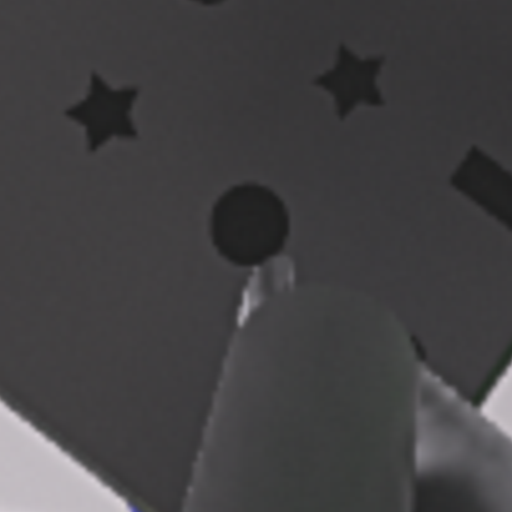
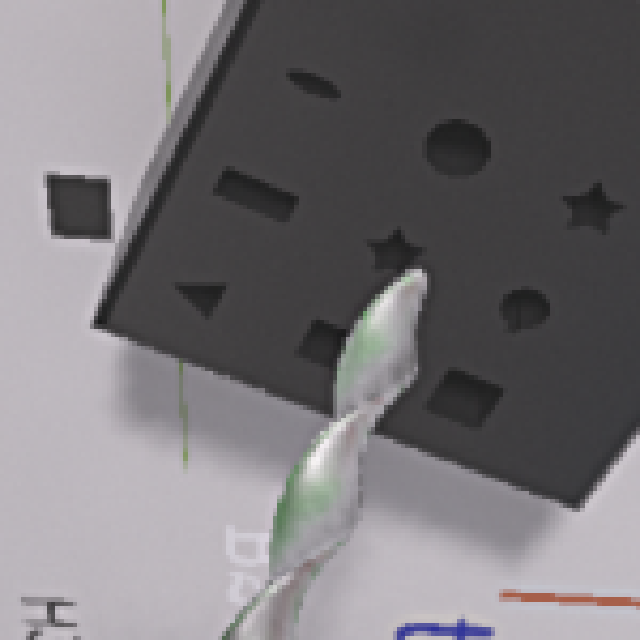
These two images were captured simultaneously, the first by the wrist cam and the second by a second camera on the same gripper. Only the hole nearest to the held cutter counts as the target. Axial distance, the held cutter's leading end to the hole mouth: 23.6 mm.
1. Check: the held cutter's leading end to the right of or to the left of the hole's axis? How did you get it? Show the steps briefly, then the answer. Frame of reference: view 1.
Leading end at (266, 299), hole at (249, 224)
Gap along the axis ≈ 23.6 mm
Pushed straight in, it lands at (290, 228)
Its miss has a component of 41.4 px to the right
Scale that way ≈ 11.73 px/mm
Offset = 41.4 / 11.73 = 3.5 mm
Answer: right
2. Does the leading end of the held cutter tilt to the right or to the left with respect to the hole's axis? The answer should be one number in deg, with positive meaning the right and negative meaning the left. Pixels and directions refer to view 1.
-14
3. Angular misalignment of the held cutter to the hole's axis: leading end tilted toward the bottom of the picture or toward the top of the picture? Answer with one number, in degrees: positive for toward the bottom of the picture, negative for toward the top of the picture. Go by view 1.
5
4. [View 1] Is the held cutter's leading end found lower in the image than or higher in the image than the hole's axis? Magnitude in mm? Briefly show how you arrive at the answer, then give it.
Leading end at (266, 299), hole at (249, 224)
Gap along the axis ≈ 23.6 mm
Pushed straight in, it lands at (290, 228)
Its miss has a component of 3.2 px toward the bottom of the picture
Scale that way ≈ 12.26 px/mm
Offset = 3.2 / 12.26 = 0.3 mm
Answer: lower, 0.3 mm
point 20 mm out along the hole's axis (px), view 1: (223, 283)
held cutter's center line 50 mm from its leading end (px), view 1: (425, 459)
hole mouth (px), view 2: (457, 149)
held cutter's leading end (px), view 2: (408, 292)
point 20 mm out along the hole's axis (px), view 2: (449, 266)
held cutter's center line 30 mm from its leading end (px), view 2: (298, 560)
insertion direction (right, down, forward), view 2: [-0.03, -0.61, 0.79]
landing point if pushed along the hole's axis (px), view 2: (422, 151)
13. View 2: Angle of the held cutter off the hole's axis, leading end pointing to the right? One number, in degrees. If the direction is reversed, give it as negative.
12
